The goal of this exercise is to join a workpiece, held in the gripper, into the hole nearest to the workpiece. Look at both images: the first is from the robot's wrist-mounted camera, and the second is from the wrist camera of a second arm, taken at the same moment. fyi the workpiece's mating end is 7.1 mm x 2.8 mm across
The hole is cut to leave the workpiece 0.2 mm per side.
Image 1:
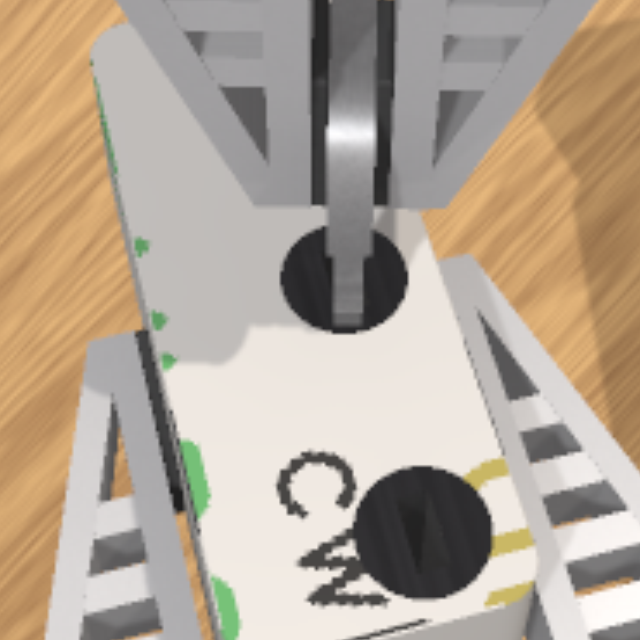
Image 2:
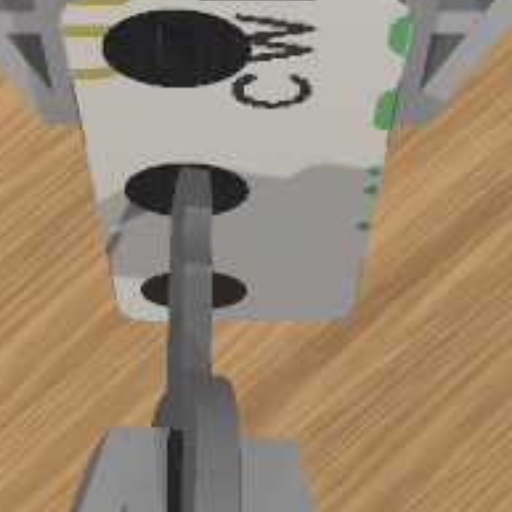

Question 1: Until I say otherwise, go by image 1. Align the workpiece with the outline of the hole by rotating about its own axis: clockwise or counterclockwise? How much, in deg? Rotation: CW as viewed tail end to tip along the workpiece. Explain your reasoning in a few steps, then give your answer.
Across its tip, its midline runs from (334, 315) to (361, 315)
Matched to the hole, that would run from (334, 318) to (361, 312)
So it's rolled about 16° clockwise
So: counterclockwise, 16°
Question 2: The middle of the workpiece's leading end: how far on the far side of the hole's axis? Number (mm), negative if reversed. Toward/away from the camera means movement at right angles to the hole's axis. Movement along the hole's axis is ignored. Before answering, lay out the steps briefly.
Image 1: tip at (348, 315), hole at (344, 277)
Image 2: tip at (193, 173), hole at (186, 190)
Let g be the gap along the axis, d the offset away from image 1's camera, and s the offset to the right in image 1
s ≈ 0.4 mm
In image 1 it looks -3.8 mm out along the axis: 0.52 g + 0.85 d = -3.8
In image 2 it looks -1.8 mm out along the axis: 0.9 g + 0.42 d - 0.1 s = -1.8
Solving: g = 0.2 mm, d = -4.6 mm
So: -4.6
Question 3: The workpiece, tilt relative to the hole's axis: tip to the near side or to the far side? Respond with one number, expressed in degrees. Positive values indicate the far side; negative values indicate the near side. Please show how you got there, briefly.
Tip at (348, 315)
30 mm back along its center line: (351, 139)
If it were straight, that would be at (351, 139)
The difference has a component of 0.0 px to the far side
At about 9.37 px/mm, that's 0.0 / 9.37 = 0.0 mm
Its tail end leans asin(0.0 / 30) = 0° that way
So: 0
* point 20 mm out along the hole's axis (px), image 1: (346, 164)
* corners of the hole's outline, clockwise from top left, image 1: (319, 250), (350, 243), (369, 305), (338, 312)
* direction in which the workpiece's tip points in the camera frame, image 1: [-0.02, 0.62, 0.78]
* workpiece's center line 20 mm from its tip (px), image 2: (189, 364)
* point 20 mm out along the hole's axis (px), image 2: (182, 378)
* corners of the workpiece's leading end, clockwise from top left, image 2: (182, 167), (209, 170), (203, 179), (177, 175)
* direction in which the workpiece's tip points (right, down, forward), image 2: [0.00, -0.85, 0.53]
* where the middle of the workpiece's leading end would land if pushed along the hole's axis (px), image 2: (193, 171)
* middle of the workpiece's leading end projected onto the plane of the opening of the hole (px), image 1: (347, 316)
